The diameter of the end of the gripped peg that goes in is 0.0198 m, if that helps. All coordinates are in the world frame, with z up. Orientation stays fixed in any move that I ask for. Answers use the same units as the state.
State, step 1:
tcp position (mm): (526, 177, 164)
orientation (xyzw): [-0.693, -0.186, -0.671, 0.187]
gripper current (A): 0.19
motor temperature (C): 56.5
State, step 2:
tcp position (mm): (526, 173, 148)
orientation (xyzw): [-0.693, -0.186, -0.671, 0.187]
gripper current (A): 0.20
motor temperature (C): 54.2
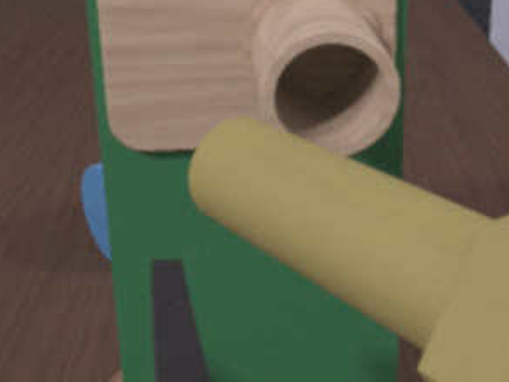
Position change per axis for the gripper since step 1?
(0, -4, -16)
